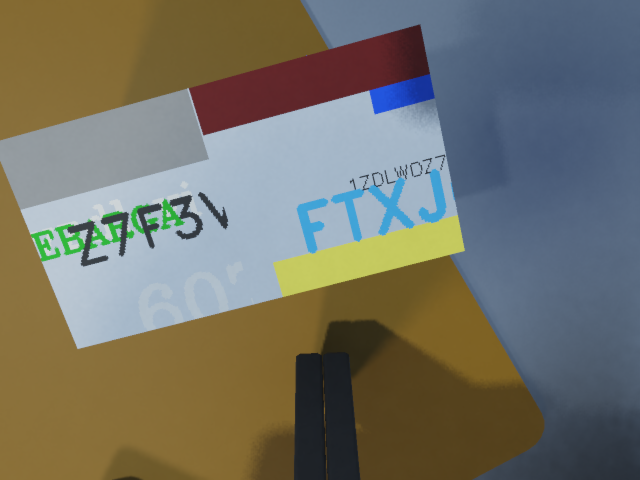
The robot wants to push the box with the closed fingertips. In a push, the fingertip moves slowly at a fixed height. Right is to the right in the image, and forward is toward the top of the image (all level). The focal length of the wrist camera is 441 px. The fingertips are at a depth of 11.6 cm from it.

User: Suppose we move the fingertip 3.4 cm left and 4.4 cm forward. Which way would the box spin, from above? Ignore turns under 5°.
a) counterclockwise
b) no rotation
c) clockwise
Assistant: c

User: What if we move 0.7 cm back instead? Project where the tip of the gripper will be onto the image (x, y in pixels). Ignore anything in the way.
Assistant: (323, 401)
